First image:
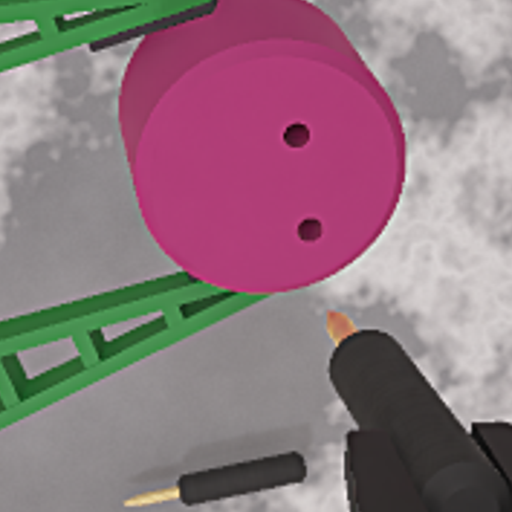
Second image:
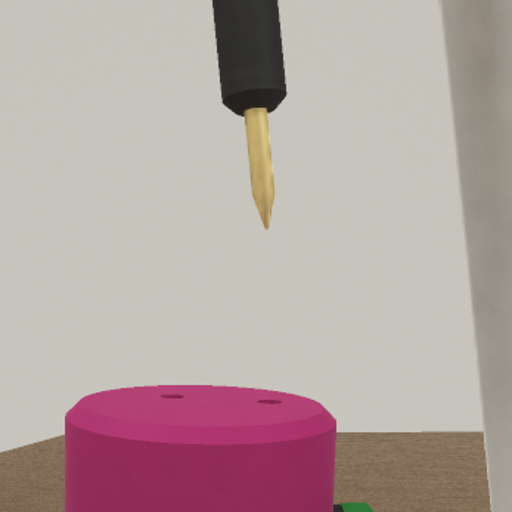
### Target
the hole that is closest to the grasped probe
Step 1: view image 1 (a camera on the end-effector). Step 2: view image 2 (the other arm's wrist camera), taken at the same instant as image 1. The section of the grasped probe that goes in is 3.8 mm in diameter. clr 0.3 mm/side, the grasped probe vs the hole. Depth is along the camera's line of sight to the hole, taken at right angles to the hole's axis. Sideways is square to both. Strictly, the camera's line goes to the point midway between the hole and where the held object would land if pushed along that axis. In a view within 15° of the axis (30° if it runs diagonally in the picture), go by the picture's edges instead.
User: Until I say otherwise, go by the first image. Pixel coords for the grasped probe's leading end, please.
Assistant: (329, 311)
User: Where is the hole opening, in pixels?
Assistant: (310, 230)
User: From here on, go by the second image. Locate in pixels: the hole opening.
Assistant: (269, 401)
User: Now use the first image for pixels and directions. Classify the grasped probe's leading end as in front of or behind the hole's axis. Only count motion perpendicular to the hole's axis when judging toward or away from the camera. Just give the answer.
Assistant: In front
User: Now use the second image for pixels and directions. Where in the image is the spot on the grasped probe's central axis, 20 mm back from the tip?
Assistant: (255, 106)
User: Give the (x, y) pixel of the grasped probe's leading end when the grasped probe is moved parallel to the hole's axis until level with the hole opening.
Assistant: (261, 404)
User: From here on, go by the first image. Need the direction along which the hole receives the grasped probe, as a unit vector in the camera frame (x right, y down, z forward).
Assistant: [-0.09, -0.31, 0.94]
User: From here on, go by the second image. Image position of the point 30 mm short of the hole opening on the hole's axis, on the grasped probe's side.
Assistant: (275, 224)
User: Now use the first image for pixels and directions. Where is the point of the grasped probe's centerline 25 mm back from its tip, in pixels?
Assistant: (374, 377)
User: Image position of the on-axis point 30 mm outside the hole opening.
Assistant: (351, 317)
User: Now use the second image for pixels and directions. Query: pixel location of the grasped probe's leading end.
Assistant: (267, 229)
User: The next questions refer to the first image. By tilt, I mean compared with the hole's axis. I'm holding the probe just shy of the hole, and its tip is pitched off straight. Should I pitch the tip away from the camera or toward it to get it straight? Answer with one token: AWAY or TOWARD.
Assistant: TOWARD
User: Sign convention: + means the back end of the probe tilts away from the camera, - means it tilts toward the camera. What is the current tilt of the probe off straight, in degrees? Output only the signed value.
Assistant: -7
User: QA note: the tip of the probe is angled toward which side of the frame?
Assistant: Left
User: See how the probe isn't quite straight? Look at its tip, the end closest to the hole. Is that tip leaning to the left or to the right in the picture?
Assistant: Left
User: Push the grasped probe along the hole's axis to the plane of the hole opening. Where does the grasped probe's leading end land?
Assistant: (291, 227)
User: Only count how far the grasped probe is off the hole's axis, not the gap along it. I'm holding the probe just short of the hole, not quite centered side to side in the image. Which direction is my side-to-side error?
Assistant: Leftward.
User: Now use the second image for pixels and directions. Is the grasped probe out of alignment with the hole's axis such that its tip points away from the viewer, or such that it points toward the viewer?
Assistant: Toward
